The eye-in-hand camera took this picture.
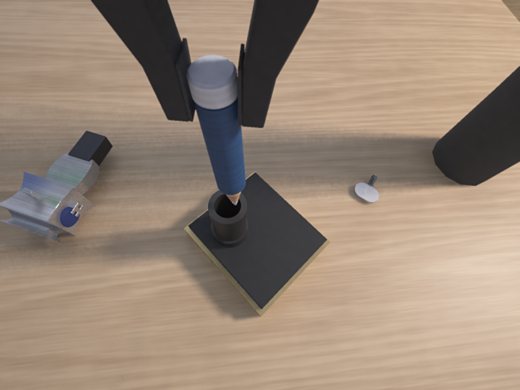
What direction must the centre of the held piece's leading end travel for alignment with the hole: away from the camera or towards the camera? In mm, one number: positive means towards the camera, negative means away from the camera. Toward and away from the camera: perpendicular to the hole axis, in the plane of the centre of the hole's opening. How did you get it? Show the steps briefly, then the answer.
Bottom at (235, 203), hole at (227, 205)
Gap along the axis ≈ 1.6 mm
Pushed straight in, it lands at (235, 204)
Its miss has a component of 0.1 px away from the camera
Scale that way ≈ 1.4 px/mm
Offset = 0.1 / 1.4 = 0.1 mm
Answer: 0.1

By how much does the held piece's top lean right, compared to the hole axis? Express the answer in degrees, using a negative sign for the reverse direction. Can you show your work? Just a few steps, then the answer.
Bottom at (235, 203)
50 mm back along its center line: (227, 159)
If it were straight, that would be at (233, 162)
The difference has a component of 6.2 px left
At about 2.08 px/mm, that's 6.2 / 2.08 = 3.0 mm
Its top leans asin(3.0 / 50) = 3° that way, so its bottom points right
Answer: -3

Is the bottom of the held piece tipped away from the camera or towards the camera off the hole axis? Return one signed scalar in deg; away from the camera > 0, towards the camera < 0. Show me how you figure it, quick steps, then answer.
Bottom at (235, 203)
50 mm back along its center line: (227, 159)
If it were straight, that would be at (233, 162)
The difference has a component of 3.5 px away from the camera
At about 1.75 px/mm, that's 3.5 / 1.75 = 2.0 mm
Its top leans asin(2.0 / 50) = 2° that way, so its bottom points towards the camera
Answer: -2

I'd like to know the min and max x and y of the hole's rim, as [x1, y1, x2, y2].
[214, 193, 241, 218]

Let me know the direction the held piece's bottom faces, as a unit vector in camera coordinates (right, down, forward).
[-0.01, 0.46, 0.89]

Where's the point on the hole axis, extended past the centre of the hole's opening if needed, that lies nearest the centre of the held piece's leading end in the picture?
(227, 204)
